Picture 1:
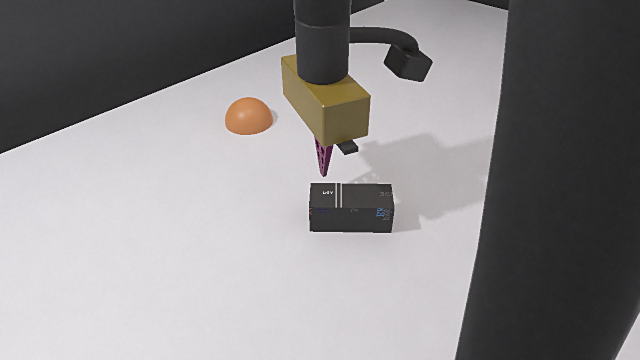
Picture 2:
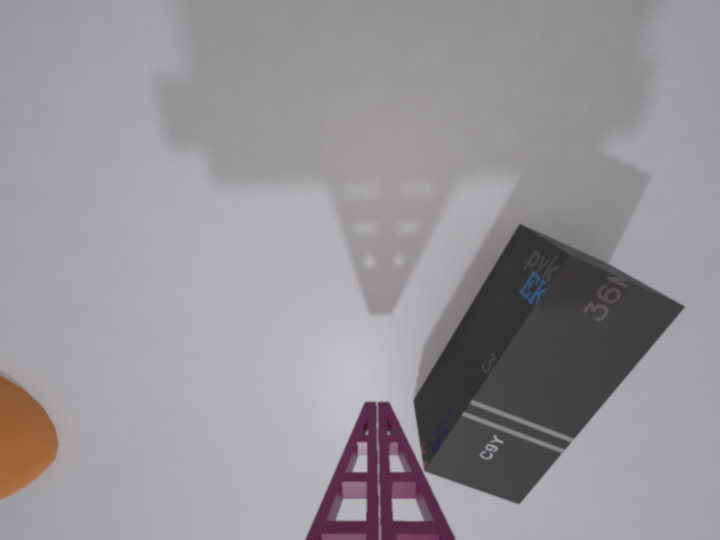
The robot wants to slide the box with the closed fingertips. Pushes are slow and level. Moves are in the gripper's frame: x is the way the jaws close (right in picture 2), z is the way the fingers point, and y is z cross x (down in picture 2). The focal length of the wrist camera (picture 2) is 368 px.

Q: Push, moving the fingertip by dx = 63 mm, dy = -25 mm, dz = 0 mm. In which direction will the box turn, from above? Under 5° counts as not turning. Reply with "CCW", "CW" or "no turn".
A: CW

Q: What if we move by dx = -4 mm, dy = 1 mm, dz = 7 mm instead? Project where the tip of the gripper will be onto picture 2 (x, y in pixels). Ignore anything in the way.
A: (365, 394)

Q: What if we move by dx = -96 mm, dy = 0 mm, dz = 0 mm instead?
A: (97, 409)
